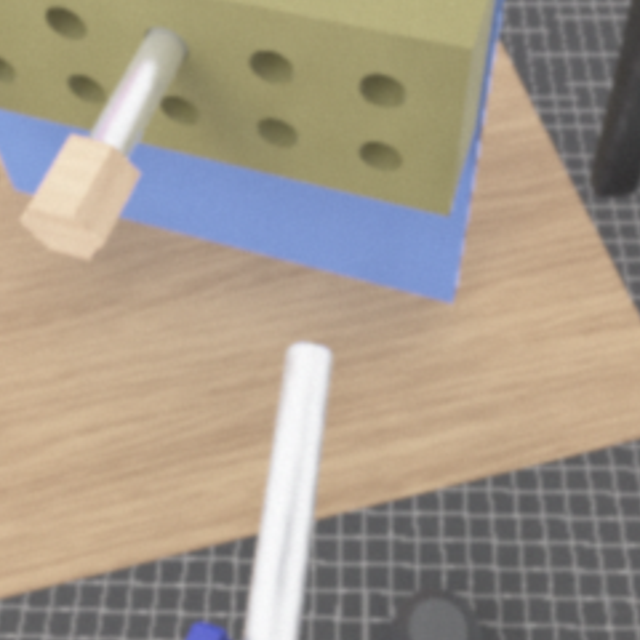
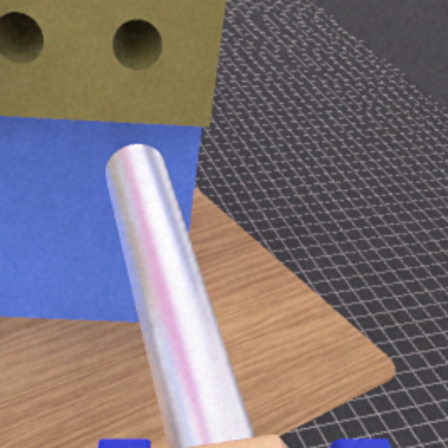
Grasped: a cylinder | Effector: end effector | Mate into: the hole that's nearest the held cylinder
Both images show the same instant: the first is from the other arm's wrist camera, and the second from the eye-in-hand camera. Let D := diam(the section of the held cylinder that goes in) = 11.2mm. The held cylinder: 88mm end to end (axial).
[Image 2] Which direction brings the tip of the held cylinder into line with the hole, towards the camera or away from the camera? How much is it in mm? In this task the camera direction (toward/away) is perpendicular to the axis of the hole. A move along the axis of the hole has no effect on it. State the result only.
2.4 mm away
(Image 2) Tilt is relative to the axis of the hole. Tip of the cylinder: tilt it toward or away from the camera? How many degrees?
Away, 3.7°
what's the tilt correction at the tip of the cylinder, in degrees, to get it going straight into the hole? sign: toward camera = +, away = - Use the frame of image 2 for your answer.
-3.7°
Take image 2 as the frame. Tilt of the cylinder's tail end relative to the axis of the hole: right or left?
right
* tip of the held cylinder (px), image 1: (310, 351)
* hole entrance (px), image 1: (380, 156)
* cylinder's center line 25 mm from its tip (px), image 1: (296, 454)
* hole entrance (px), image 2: (137, 45)
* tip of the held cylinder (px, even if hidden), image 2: (134, 168)
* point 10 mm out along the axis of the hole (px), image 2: (136, 61)
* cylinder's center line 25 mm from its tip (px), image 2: (159, 257)
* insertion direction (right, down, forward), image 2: [0.00, -0.72, 0.70]
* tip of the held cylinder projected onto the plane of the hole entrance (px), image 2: (137, 35)
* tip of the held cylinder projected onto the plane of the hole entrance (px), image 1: (380, 151)
